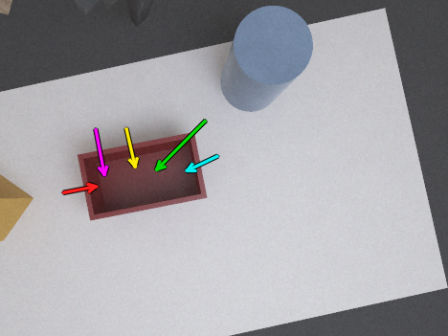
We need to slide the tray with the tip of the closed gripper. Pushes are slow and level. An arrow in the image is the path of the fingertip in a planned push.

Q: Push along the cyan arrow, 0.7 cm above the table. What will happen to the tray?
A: It slides along with almost no turn.
